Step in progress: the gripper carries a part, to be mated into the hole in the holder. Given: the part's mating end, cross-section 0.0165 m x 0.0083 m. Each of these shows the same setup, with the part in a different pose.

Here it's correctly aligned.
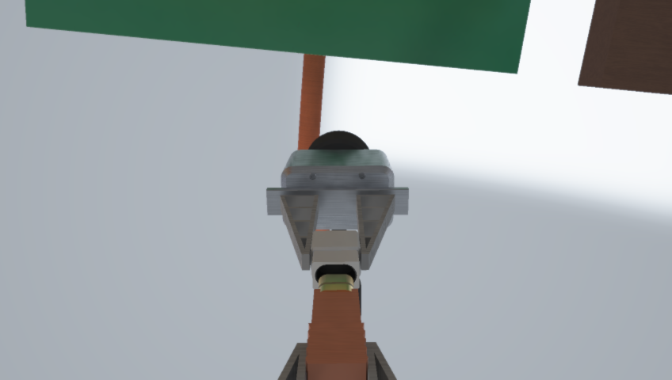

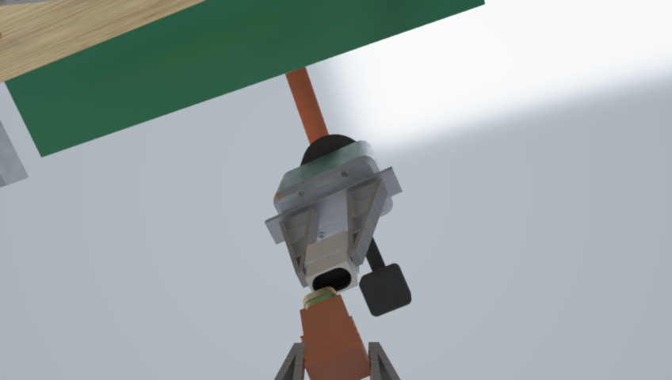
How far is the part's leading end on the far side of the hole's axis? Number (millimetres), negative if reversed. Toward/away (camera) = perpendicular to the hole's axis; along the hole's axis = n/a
+2.8

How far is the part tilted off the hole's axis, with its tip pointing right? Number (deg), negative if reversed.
-7

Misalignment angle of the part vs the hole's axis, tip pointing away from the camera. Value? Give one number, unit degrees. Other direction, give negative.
+9

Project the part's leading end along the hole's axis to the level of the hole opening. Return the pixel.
(320, 286)

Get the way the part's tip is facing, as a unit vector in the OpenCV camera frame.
[-0.13, -0.14, 0.98]

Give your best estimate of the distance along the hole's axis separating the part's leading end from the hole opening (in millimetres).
11.3 mm

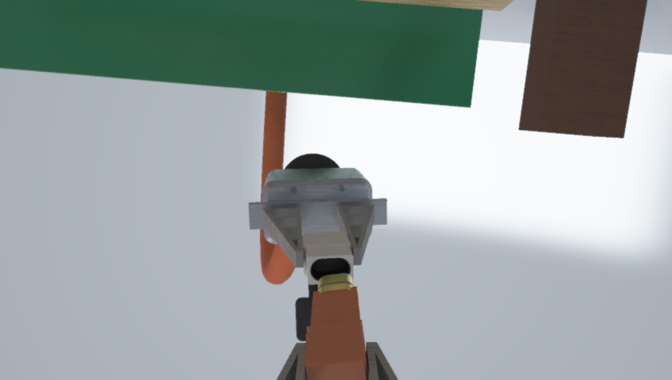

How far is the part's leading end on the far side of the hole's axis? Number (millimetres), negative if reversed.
+1.6

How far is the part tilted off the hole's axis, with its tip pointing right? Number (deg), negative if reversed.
+7

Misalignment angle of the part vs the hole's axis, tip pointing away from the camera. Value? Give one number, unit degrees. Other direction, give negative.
-4

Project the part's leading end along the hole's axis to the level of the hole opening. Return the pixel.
(333, 272)

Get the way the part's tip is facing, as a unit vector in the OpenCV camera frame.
[0.00, -0.28, 0.96]

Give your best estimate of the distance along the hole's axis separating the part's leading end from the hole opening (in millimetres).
12.9 mm

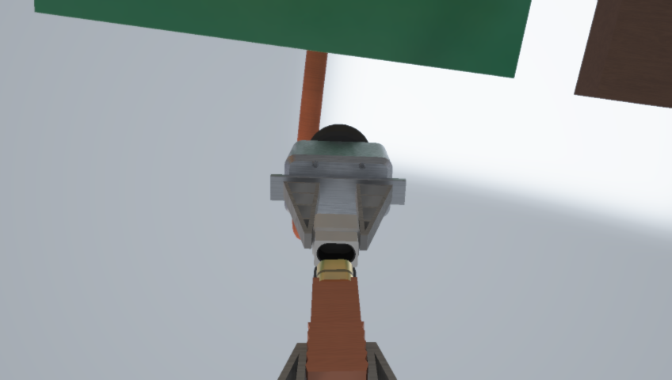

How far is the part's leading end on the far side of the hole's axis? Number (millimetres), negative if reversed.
-4.8

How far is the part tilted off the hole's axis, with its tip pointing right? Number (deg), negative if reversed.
0

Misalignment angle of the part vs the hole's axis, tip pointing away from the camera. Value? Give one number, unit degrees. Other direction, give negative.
-9

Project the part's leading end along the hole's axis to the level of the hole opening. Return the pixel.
(334, 245)

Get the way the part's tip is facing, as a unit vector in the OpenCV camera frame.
[-0.01, -0.43, 0.90]

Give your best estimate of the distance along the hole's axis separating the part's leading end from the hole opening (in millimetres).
25.1 mm

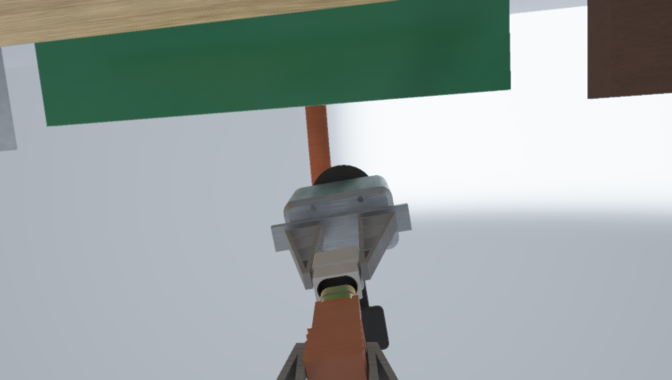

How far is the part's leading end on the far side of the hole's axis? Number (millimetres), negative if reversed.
-0.6

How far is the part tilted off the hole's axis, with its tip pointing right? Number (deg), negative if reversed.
0

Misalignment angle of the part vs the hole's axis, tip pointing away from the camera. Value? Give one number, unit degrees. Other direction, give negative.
0

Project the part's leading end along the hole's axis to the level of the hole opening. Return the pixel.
(338, 287)

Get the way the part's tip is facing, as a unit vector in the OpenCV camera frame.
[0.01, -0.17, 0.99]

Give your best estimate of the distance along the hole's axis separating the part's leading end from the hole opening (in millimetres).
8.3 mm

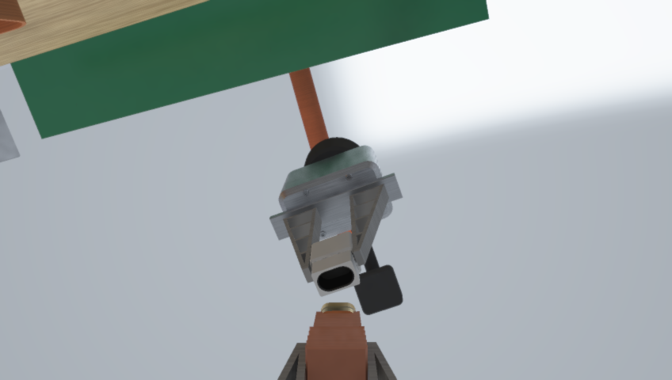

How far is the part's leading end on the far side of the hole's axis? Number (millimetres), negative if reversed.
+2.7

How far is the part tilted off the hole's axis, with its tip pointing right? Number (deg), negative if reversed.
+1

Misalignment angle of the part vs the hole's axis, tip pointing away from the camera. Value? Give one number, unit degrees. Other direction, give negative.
+16

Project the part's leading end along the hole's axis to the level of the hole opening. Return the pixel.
(337, 283)

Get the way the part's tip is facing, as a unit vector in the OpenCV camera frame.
[0.01, -0.02, 1.00]

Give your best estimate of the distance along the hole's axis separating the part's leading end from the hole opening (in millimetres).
27.3 mm
